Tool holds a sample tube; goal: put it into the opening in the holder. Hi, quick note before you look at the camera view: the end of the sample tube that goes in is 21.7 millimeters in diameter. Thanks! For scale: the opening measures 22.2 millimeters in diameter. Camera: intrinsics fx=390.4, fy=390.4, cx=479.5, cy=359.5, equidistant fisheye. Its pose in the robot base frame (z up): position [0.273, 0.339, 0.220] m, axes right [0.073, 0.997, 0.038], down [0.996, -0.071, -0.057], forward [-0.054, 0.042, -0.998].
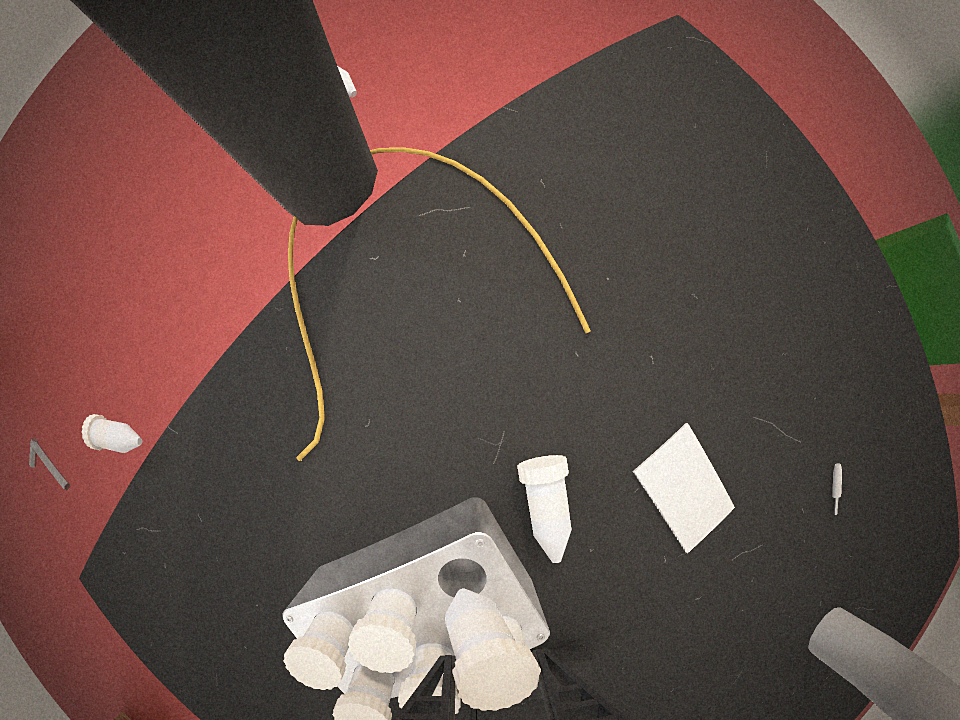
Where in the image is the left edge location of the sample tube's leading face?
(456, 594)
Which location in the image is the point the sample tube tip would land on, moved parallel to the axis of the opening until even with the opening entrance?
(462, 586)
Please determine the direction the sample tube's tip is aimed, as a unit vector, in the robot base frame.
[-0.01, -0.19, -0.98]
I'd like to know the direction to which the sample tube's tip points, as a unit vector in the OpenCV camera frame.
[-0.22, 0.05, 0.97]
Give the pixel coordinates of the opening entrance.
(462, 579)
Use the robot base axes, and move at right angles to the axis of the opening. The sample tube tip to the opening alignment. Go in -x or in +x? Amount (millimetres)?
-x, 3.9 mm
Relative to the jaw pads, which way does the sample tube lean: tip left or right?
left
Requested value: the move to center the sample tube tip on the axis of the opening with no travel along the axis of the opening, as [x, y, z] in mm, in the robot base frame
[-3.9, 0.0, 0.0]
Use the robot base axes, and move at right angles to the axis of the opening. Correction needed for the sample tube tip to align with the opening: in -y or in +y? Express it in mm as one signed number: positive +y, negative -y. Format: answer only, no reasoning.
0.0
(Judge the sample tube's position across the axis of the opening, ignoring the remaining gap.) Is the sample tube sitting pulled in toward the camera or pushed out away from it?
Pushed out away from the camera, 3.8 mm.
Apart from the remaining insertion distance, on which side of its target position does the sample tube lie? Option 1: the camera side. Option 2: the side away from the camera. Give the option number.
2
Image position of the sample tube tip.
(462, 593)
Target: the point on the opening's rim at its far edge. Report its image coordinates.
(462, 598)
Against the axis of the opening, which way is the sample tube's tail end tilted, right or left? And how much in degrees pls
right, 11°
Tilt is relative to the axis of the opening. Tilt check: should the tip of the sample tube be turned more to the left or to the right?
right
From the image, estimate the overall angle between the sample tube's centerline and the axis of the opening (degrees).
11°
